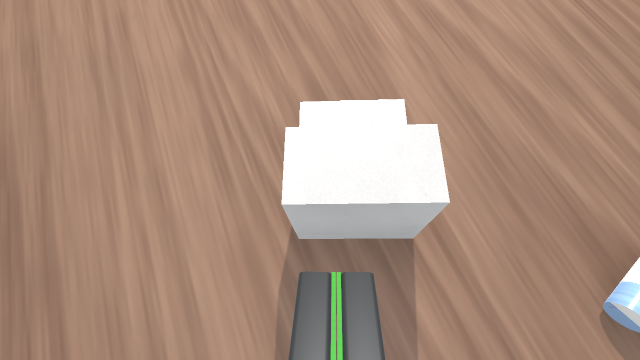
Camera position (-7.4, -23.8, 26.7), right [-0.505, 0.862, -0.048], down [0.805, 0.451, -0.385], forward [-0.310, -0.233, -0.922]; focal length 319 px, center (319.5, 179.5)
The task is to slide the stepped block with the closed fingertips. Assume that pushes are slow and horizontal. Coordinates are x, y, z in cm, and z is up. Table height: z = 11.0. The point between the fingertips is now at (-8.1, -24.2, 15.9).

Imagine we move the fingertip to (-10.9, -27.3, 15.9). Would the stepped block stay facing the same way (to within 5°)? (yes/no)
no

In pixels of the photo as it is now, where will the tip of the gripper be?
(299, 173)

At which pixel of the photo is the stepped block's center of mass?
(356, 175)

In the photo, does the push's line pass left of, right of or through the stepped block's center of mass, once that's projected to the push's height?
Left of it

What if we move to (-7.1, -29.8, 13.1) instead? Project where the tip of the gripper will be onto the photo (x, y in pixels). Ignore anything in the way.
(211, 245)

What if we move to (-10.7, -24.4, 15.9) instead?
(367, 217)
